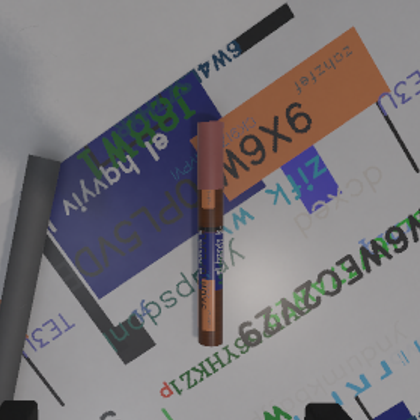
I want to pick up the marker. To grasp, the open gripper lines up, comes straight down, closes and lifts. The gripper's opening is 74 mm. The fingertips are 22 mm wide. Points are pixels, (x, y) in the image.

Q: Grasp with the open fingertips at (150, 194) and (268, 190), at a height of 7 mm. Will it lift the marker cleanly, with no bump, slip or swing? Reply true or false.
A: true
